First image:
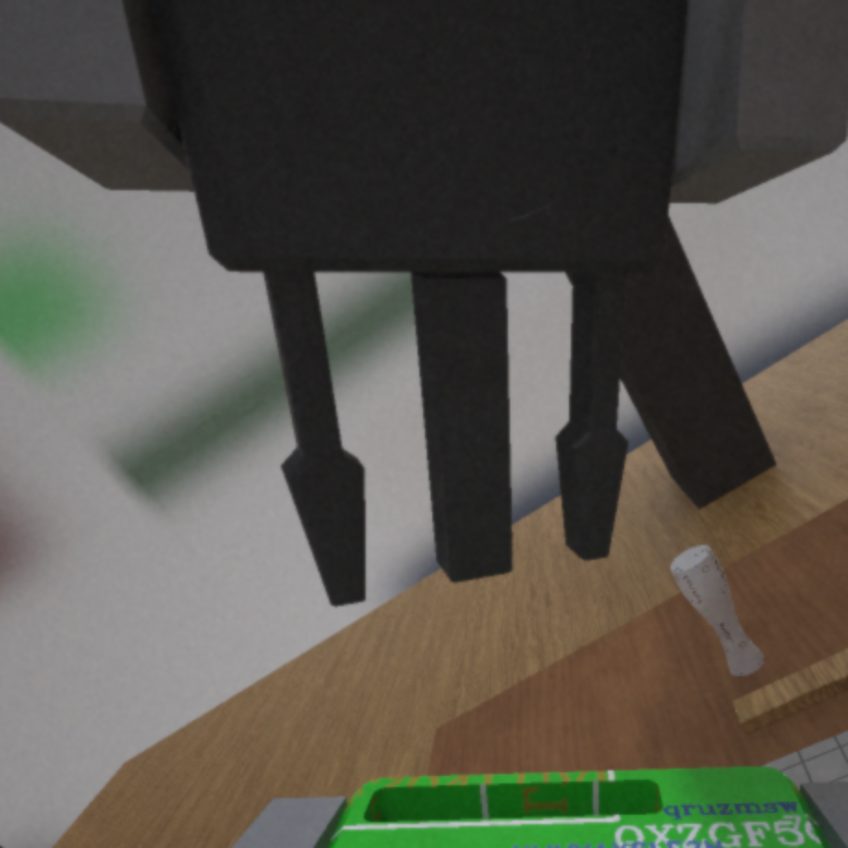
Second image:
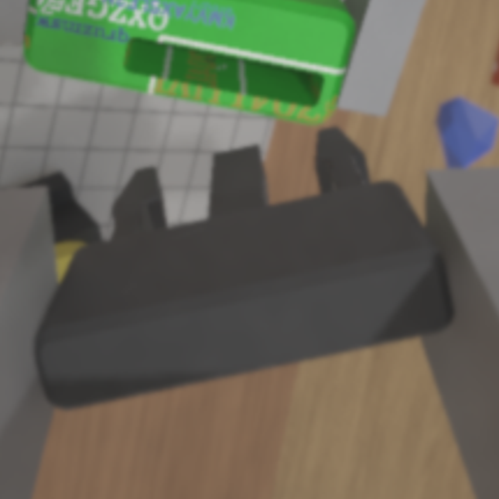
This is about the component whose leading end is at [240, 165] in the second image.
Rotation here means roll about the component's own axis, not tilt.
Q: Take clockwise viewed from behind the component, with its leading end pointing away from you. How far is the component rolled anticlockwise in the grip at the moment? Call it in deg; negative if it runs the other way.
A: 10.4
